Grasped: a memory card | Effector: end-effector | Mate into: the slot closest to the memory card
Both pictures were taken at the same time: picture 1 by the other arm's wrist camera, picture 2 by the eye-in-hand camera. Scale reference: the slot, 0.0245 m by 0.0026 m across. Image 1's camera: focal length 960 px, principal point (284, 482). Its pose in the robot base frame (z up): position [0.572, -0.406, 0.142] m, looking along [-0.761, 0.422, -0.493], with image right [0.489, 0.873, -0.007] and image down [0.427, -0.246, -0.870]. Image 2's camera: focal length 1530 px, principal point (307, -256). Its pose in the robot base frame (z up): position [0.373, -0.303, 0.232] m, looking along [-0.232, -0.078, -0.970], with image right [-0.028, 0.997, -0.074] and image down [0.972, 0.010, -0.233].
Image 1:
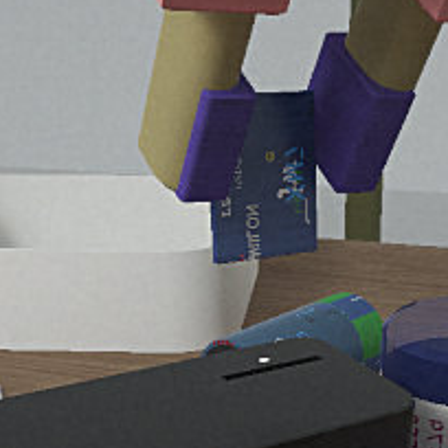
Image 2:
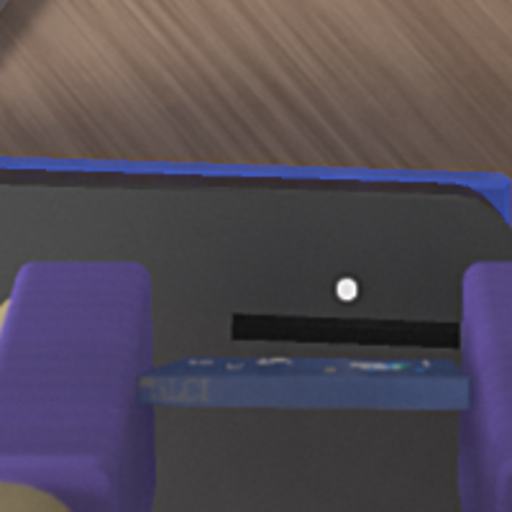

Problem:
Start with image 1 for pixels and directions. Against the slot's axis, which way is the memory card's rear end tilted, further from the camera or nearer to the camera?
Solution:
Further
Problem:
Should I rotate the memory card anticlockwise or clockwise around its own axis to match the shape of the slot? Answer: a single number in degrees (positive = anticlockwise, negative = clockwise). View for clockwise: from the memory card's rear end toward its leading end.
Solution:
-1
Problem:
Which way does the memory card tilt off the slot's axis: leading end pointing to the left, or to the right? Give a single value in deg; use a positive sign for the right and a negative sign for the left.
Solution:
1
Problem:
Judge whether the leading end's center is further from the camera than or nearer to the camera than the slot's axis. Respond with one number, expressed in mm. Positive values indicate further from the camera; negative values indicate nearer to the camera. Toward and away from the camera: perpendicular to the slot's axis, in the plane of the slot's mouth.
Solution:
-0.7
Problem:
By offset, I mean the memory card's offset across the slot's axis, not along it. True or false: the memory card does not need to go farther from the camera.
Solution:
False
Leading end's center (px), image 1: (266, 256)
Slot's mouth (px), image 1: (273, 367)
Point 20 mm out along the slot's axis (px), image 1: (272, 280)
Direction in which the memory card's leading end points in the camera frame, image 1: [0.03, 0.92, 0.39]
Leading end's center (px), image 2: (318, 371)
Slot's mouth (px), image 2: (346, 331)
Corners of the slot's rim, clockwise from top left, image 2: (233, 314), (461, 323), (461, 349), (232, 340)
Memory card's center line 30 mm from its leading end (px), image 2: (303, 390)
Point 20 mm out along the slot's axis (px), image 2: (335, 361)
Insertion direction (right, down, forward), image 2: [0.07, 0.23, 0.97]
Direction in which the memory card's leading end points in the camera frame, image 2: [0.04, 0.34, 0.94]
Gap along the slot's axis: 25.3 mm
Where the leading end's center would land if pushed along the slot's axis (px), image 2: (333, 332)
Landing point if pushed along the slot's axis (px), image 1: (268, 368)
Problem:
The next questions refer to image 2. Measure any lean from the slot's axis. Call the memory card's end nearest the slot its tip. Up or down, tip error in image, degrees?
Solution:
Down 6°
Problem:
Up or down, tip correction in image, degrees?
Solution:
Up 6°
